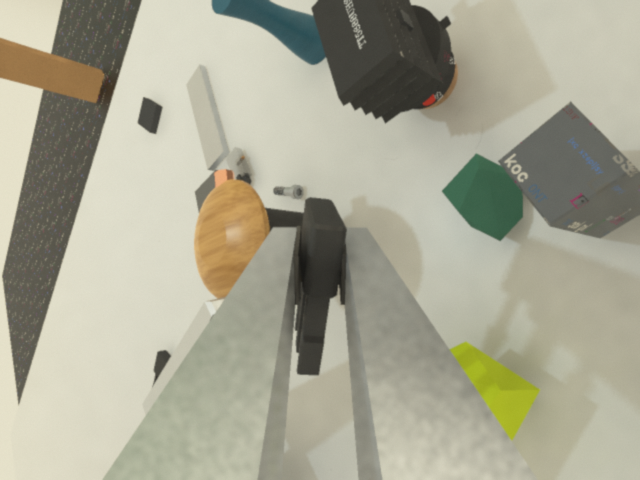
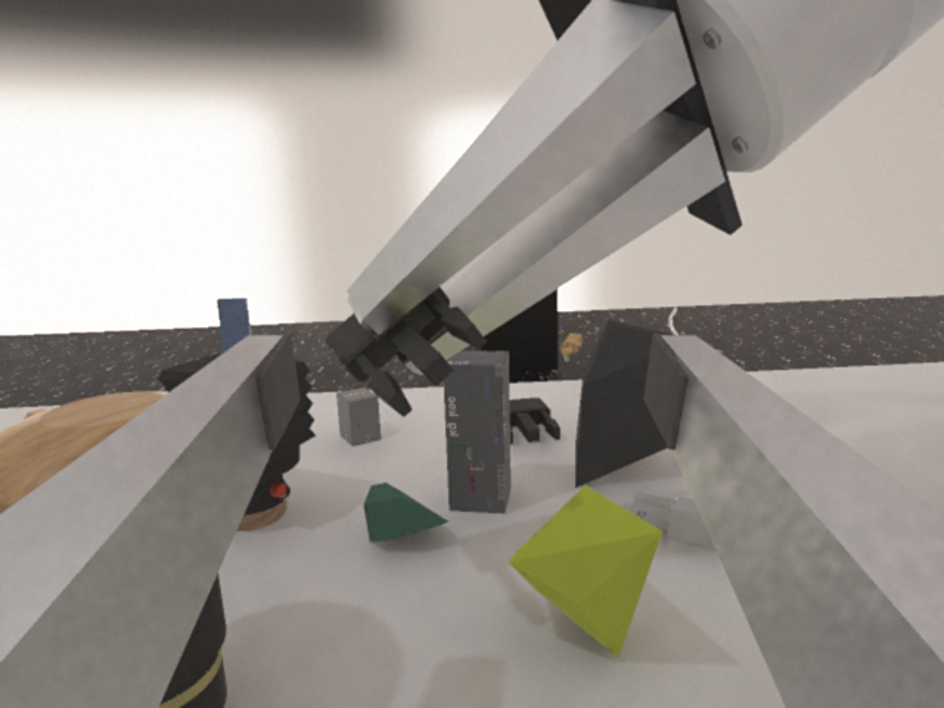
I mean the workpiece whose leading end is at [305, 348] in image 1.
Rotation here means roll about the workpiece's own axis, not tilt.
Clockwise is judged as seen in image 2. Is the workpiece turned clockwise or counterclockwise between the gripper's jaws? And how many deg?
Clockwise, 5 deg
